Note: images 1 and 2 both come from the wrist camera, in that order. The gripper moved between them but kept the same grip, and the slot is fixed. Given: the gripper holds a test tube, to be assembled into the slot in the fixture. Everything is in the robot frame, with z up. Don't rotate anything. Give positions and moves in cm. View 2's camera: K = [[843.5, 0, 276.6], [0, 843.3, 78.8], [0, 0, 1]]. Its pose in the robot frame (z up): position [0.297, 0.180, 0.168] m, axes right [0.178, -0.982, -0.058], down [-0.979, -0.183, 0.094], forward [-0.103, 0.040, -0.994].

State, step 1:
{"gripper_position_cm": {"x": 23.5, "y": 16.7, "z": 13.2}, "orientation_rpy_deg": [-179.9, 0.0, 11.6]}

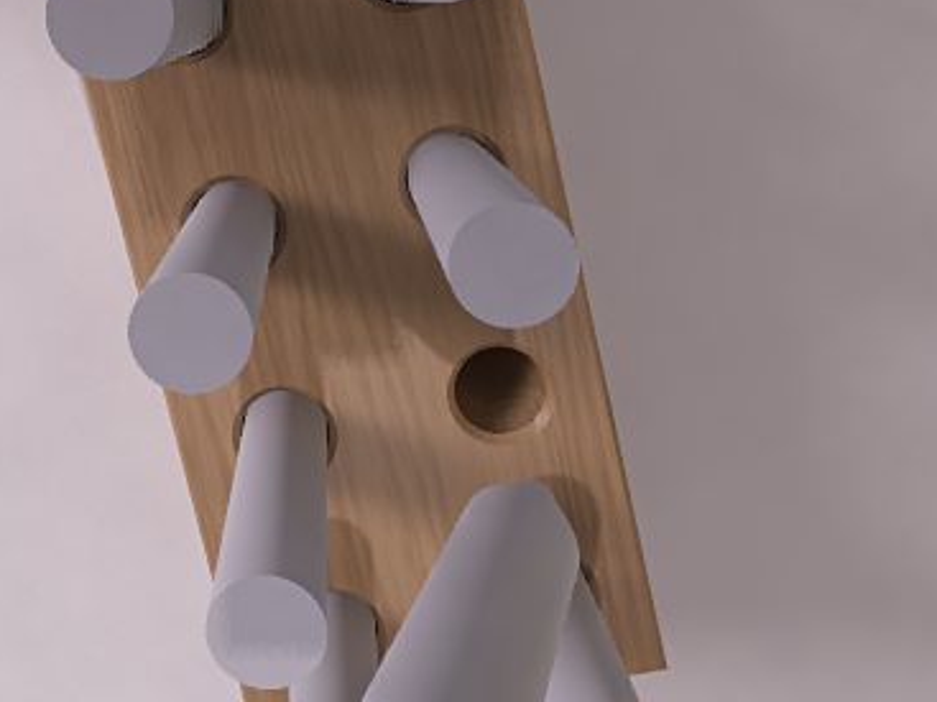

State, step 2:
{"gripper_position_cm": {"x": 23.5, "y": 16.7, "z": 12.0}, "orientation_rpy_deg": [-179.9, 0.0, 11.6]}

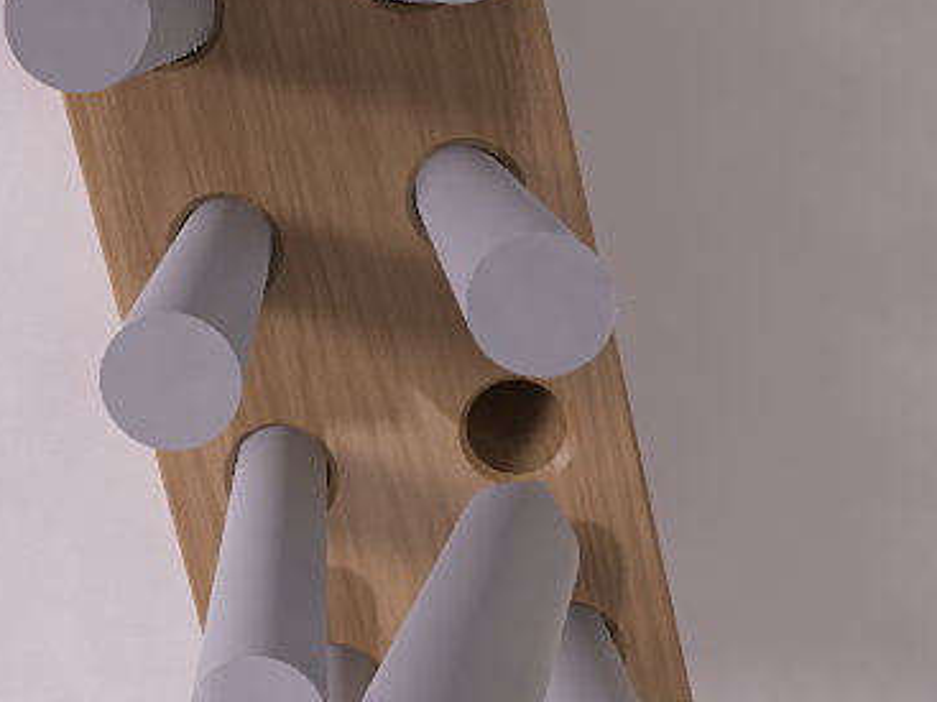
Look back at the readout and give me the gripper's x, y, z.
{"x": 23.5, "y": 16.7, "z": 12.0}
